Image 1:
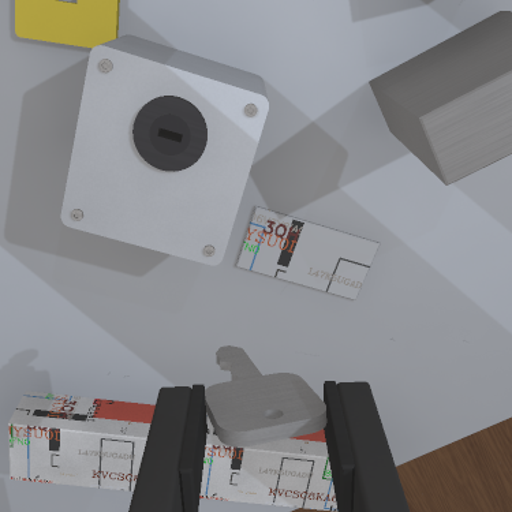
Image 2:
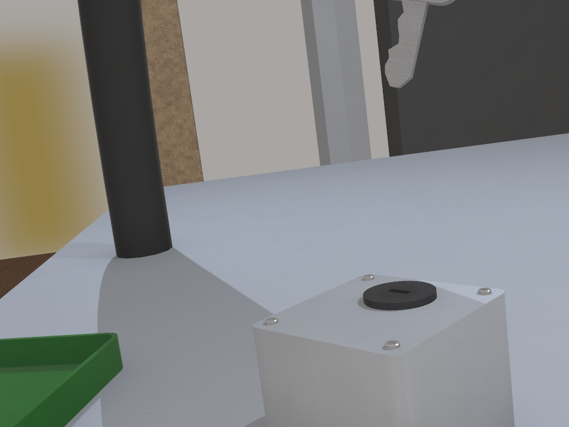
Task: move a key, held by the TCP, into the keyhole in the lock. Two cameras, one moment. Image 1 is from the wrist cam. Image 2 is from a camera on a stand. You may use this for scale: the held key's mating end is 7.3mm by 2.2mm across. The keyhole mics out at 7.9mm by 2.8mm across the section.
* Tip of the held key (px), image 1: (225, 350)
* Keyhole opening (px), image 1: (170, 135)
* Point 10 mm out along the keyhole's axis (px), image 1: (166, 142)
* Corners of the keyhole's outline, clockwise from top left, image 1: (159, 127), (182, 134), (180, 142), (157, 135)
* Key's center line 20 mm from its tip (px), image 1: (246, 382)
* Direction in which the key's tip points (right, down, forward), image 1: [-0.28, -0.25, 0.93]
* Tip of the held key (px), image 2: (395, 87)
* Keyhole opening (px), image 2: (399, 291)
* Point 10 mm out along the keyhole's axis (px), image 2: (396, 262)
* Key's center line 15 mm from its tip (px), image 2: (407, 27)
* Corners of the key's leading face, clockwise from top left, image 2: (389, 86), (398, 87), (400, 88), (392, 87)
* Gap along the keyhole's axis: 67.2 mm
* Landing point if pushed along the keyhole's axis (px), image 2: (419, 338)
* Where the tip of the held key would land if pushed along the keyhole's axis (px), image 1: (230, 249)
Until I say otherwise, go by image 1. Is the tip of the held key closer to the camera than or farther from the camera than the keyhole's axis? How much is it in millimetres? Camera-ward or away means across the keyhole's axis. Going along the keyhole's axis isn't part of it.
34.6 mm farther
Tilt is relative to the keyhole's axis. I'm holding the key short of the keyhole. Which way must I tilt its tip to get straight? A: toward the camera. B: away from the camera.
A
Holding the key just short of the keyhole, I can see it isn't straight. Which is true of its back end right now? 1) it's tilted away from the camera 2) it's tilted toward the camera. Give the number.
2
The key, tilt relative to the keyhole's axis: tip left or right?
Left
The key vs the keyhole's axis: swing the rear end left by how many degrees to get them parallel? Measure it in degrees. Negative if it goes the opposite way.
13
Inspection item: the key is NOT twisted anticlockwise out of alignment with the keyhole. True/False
False
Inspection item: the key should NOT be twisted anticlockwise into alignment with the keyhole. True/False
True
